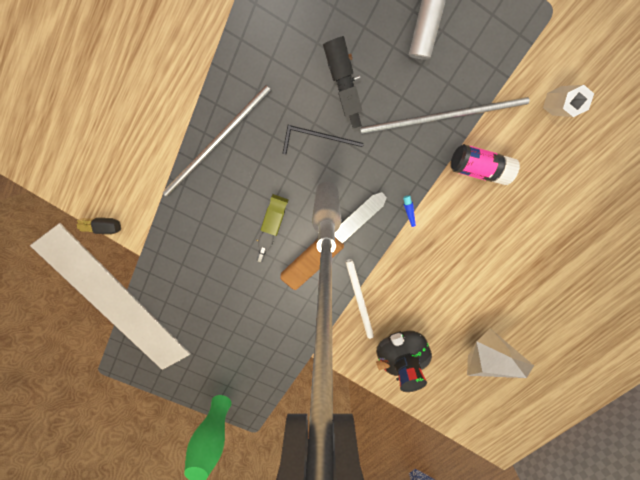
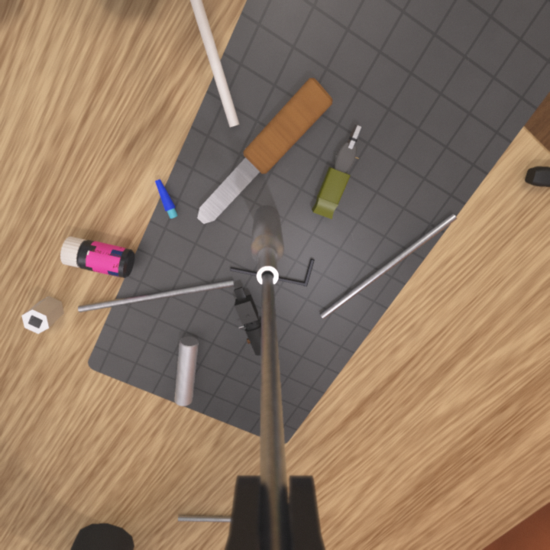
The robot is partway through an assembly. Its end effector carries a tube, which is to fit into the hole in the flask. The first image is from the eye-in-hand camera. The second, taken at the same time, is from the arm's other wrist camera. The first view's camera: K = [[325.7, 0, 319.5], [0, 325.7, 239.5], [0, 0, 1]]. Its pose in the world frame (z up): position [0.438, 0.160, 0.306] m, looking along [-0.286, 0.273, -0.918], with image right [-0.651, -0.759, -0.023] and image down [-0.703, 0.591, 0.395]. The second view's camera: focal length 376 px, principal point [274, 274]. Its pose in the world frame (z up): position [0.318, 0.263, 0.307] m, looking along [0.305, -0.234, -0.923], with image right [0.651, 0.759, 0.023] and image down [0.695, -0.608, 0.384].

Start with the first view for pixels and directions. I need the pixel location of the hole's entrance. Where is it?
[326, 245]

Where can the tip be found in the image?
[326, 243]

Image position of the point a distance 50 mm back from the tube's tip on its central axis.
[325, 286]

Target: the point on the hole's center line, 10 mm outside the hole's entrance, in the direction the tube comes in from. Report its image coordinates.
[326, 253]

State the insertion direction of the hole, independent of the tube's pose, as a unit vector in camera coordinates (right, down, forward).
[0.02, -0.40, 0.92]

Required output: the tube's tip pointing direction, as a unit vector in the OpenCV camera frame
[0.03, -0.39, 0.92]

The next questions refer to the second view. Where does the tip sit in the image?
[267, 279]

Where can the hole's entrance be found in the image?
[267, 276]

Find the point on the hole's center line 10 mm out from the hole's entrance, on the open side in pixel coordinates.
[267, 284]

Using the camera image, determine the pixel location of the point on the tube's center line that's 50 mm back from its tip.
[269, 328]

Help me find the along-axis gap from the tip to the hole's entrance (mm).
0.2 mm

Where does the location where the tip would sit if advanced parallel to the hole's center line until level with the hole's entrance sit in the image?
[267, 279]

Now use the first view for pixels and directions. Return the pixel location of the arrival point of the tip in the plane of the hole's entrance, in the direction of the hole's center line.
[326, 243]

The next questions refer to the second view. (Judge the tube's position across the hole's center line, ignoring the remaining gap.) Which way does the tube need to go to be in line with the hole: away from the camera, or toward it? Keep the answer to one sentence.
It needs to go toward the camera.

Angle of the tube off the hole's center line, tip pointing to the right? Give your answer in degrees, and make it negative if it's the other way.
0
